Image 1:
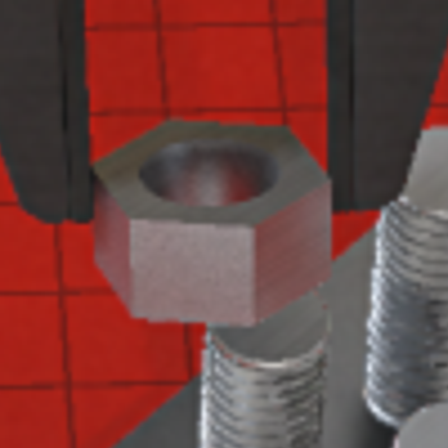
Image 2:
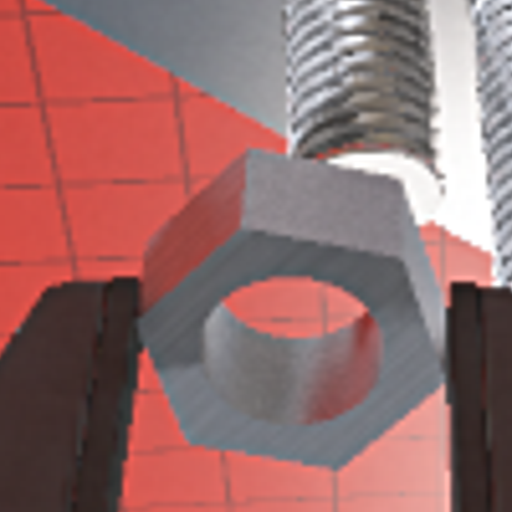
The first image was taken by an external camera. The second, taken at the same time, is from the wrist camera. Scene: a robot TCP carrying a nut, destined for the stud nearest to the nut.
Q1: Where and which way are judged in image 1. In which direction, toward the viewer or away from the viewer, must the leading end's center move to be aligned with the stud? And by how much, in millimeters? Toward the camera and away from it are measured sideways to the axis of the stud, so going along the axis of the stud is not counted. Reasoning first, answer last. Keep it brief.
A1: Image 1: leading end at [212, 271], stud at [269, 317]
Image 2: leading end at [296, 267], stud at [368, 198]
Let g be the gap along the axis, d the offset away from image 1's camera, and s the offset to the right in image 1
s ≈ -5.5 mm
In image 1 it looks 3.8 mm out along the axis: 0.66 g + 0.75 d + 0.01 s = 3.8
In image 2 it looks 4.7 mm out along the axis: 0.8 g - 0.6 d + 0.09 s = 4.7
Solving: g = 6.2 mm, d = -0.3 mm
So: 0.3 mm away
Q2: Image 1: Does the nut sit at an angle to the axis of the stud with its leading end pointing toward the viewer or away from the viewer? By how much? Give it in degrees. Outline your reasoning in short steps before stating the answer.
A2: If it were straight, the nut would be seen about 42° from end-on
It's seen about 61° from end-on
Its tail end leans 61 - 42 = 19° away from the viewer, so its leading end points toward the viewer
So: 19° toward
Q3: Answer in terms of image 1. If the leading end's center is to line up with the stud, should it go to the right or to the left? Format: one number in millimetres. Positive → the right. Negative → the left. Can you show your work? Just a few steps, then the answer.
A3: Leading end at [212, 271], stud at [269, 317]
Gap along the axis ≈ 6.2 mm
Pushed straight on, it lands at [210, 317]
Its miss has a component of 59.5 px to the left
Scale that way ≈ 10.77 px/mm
Offset = 59.5 / 10.77 = 5.5 mm
So: 5.5
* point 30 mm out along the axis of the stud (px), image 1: [287, 88]
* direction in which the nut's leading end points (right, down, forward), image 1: [0.02, 0.79, 0.61]
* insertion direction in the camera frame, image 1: [-0.04, 0.55, 0.83]
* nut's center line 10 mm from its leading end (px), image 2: [291, 351]
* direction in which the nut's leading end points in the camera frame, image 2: [0.01, -0.52, 0.85]
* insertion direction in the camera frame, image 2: [-0.05, -0.77, 0.64]
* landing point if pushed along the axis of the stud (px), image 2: [294, 199]
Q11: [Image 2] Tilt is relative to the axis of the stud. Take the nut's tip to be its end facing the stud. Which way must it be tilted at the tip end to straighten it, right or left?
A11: left
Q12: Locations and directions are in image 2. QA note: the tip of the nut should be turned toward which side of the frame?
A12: Left
